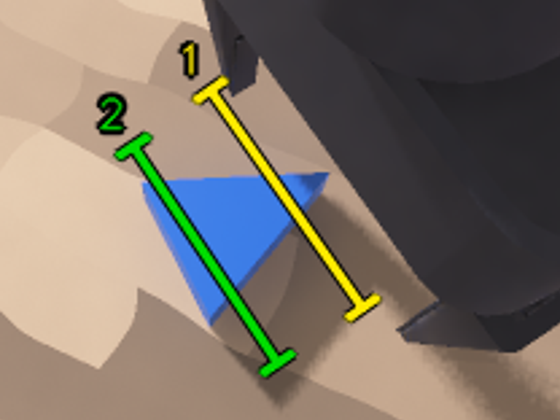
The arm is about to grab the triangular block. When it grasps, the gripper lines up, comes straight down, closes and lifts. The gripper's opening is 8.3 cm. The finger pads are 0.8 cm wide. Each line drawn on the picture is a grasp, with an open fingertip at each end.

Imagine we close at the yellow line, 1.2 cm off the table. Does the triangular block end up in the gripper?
Yes
